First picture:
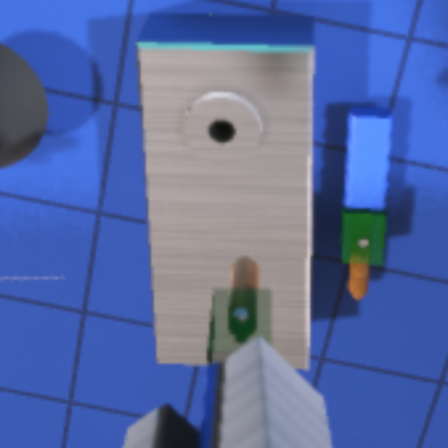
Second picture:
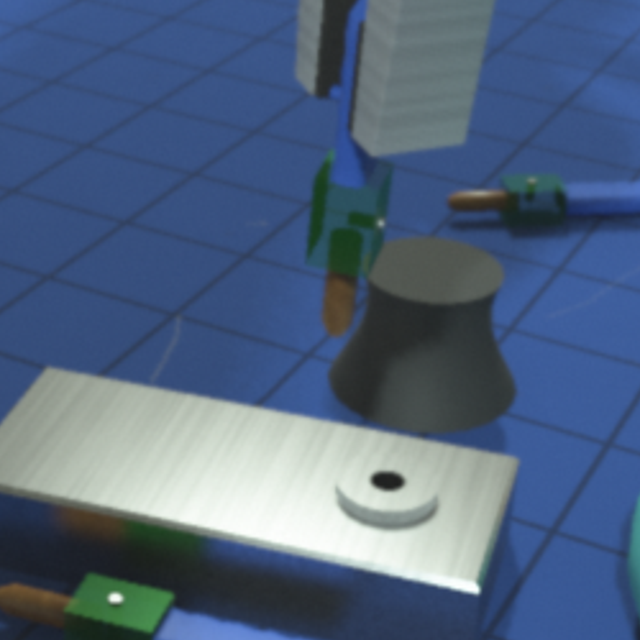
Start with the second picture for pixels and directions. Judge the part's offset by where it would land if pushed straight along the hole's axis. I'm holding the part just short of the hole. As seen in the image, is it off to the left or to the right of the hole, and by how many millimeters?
To the left, 9 mm

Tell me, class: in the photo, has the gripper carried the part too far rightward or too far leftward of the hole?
It has carried it too far leftward.

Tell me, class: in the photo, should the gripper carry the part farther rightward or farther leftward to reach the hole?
It should carry it farther rightward.

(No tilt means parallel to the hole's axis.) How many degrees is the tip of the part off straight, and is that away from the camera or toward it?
3.9°, away from the camera

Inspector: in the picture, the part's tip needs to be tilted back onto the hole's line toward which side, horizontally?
Right

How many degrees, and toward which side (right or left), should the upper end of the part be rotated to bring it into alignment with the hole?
2.4° to the left

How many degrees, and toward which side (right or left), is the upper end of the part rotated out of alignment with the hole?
2.4° to the right

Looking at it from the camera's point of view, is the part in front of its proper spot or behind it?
front

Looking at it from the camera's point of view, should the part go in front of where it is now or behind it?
behind

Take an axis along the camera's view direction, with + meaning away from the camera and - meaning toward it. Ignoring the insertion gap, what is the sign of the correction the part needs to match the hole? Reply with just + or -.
+
